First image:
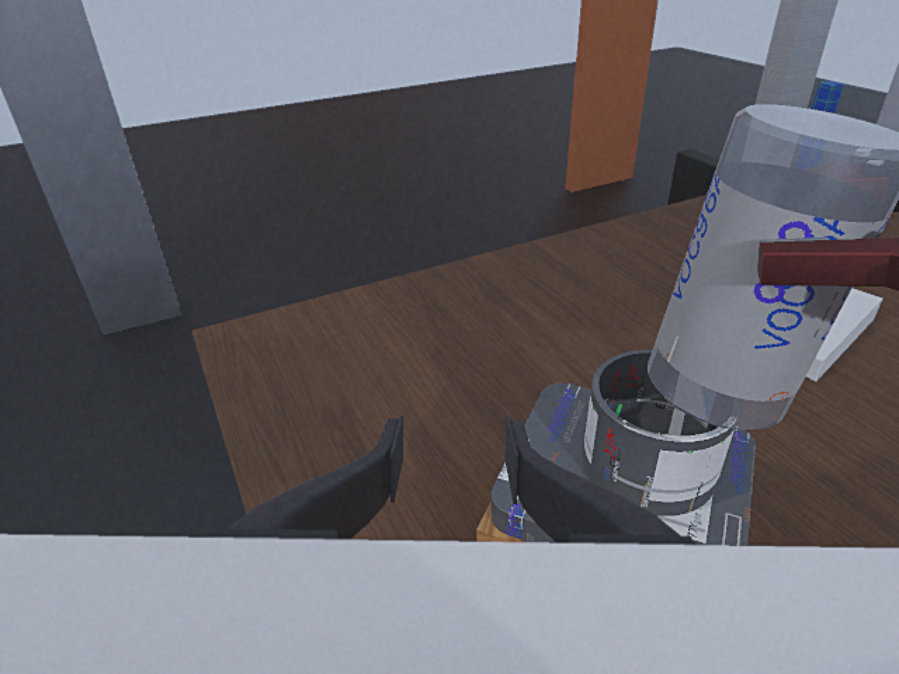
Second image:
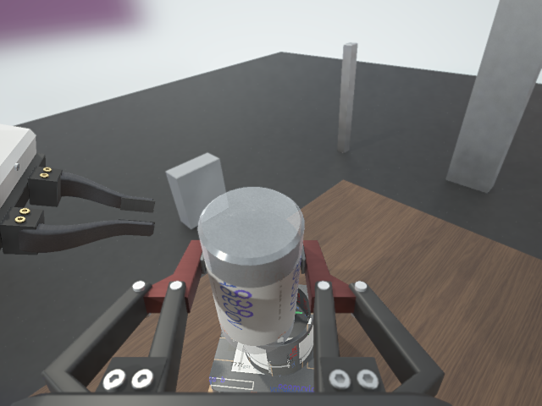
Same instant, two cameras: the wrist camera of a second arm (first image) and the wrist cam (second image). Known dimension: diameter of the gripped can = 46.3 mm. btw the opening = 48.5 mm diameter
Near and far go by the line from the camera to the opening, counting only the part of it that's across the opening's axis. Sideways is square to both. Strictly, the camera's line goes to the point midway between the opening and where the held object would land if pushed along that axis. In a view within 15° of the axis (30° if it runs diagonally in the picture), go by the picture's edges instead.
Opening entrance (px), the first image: (664, 390)
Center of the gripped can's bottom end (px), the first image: (713, 388)
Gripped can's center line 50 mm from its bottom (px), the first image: (769, 258)
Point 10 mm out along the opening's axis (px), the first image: (669, 369)
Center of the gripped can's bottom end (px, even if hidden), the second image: (257, 317)
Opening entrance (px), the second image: (275, 309)
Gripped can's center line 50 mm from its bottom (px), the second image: (254, 271)
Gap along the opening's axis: 12.7 mm
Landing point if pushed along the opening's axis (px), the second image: (259, 329)
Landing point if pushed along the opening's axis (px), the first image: (705, 416)

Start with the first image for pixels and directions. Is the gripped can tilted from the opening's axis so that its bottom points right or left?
Left

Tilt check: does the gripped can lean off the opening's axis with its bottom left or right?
Left

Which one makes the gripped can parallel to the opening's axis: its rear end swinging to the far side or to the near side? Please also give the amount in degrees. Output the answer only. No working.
Near side, 5°

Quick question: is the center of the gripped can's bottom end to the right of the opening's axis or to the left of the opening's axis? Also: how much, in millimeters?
Right, 15.7 mm

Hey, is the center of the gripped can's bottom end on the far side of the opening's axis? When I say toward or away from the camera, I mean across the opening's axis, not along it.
No

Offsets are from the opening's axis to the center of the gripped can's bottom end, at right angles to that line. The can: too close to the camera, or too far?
Too close
